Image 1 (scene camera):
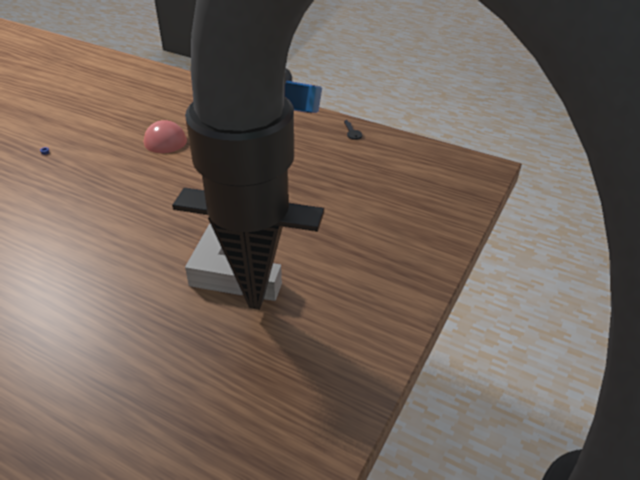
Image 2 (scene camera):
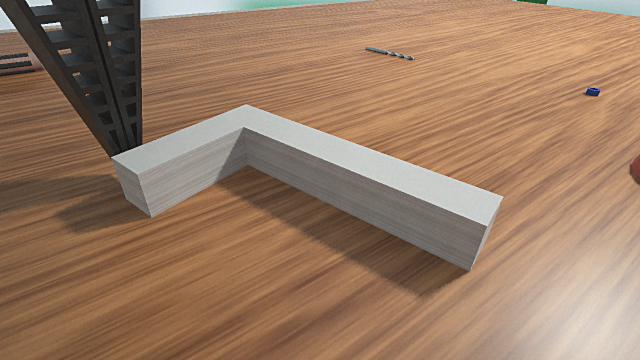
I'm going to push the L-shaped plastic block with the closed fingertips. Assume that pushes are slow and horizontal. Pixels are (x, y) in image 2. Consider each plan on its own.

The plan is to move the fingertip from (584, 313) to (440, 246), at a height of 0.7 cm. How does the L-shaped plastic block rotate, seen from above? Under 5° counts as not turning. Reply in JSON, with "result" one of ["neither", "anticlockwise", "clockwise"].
{"result": "neither"}

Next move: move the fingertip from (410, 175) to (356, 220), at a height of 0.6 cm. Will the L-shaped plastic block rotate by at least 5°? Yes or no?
Yes

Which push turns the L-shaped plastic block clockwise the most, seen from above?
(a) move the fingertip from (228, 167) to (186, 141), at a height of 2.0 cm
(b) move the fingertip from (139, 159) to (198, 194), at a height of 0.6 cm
(a)
